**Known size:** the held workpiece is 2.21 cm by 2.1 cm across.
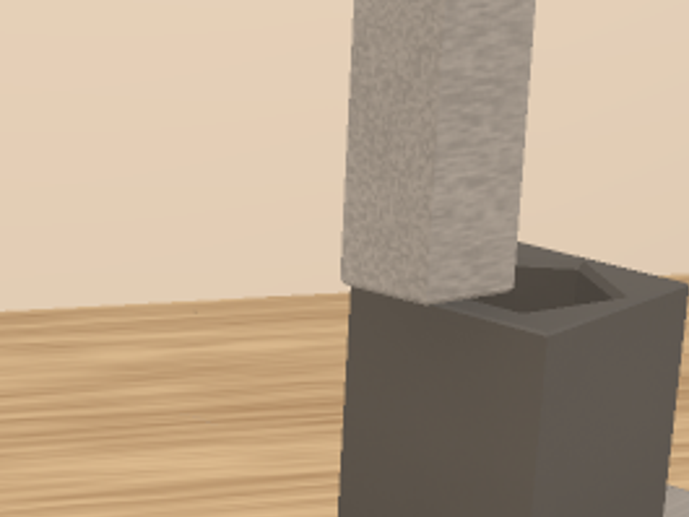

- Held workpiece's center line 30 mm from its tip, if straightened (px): (442, 48)
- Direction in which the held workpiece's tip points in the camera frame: [-0.02, 0.91, 0.40]

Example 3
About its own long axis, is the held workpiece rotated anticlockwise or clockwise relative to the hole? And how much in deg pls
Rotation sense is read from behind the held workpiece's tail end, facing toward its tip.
Anticlockwise, 1.0°
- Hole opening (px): (521, 281)
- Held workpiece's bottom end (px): (426, 281)

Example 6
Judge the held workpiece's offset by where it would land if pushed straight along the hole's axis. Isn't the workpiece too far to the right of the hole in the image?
No

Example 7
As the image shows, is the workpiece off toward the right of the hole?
No

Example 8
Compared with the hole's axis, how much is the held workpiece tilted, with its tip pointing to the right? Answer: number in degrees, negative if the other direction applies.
0.4
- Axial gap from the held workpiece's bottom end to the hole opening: 4.0 mm
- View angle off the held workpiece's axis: 74.1°
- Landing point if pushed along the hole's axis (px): (424, 311)

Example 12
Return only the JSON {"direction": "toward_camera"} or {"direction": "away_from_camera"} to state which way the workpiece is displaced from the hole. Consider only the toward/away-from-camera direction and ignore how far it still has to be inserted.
{"direction": "toward_camera"}

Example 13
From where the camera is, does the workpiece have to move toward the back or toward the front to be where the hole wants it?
back
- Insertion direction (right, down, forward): [-0.03, 0.91, 0.41]
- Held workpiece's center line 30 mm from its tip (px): (441, 48)
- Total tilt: 0.5°
